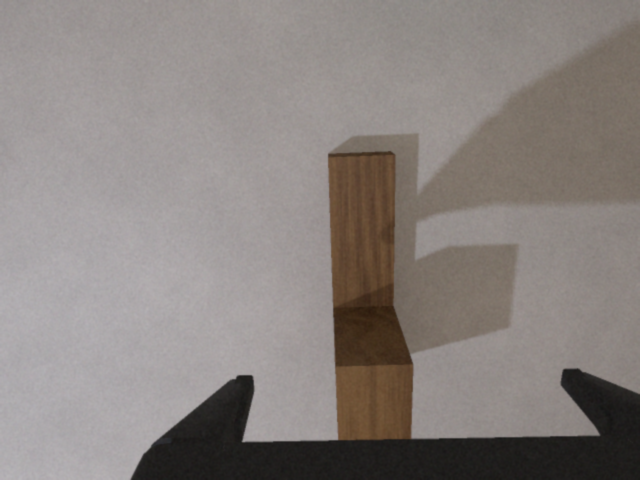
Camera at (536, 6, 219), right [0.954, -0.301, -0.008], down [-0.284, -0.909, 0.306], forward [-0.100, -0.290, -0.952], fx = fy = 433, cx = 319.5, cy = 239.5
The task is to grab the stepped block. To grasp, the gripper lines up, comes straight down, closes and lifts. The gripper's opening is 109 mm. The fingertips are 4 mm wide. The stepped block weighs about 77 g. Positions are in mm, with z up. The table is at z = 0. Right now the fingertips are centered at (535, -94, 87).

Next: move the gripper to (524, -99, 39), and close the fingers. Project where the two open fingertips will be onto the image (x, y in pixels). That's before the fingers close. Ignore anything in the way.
(251, 334) and (483, 329)

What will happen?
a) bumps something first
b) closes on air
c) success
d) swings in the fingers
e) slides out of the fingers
c

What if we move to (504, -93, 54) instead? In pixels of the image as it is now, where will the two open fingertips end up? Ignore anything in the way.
(198, 352) and (448, 347)

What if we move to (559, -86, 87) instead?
(311, 348) and (628, 342)
